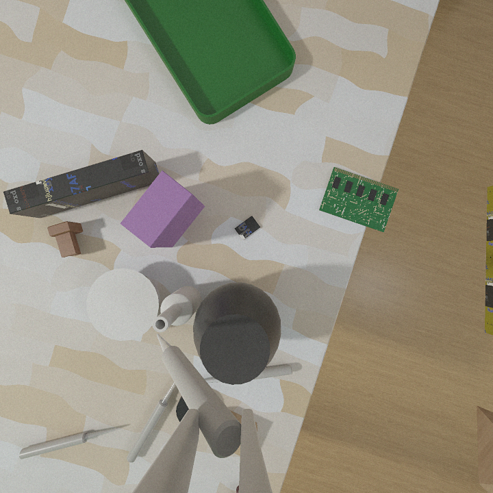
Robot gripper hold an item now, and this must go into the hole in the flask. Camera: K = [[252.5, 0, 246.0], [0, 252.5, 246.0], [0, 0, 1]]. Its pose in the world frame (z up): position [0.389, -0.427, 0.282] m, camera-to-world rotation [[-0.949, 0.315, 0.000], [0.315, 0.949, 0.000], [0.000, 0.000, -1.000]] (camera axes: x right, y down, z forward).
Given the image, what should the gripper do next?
Tilt the item's tail end 29 deg to the left and 3 deg toward the bottom of the picture, pivoting on its leading end. Move the item 6.2 mm to the left. Then slide it straight in.
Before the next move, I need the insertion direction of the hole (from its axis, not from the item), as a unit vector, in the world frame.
[0.00, 0.00, -1.00]
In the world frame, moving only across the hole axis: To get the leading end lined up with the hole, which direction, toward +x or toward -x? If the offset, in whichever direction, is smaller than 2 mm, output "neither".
+x
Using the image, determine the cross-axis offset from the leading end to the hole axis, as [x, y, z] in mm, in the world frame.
[6.0, -1.7, 0.0]
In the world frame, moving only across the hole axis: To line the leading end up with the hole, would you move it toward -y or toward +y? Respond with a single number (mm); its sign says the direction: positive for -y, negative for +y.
1.7
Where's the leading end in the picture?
(157, 334)
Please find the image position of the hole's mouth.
(160, 324)
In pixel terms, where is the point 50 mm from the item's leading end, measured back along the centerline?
(175, 361)
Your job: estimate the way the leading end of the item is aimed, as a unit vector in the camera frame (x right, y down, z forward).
[-0.48, 0.04, 0.87]
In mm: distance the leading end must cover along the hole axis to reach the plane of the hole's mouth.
23.0 mm
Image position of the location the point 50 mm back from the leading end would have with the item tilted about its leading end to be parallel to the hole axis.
(120, 372)
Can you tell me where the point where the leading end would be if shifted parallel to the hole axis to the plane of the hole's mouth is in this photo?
(168, 324)
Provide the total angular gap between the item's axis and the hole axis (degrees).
29 deg
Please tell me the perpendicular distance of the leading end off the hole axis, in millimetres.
6.2 mm
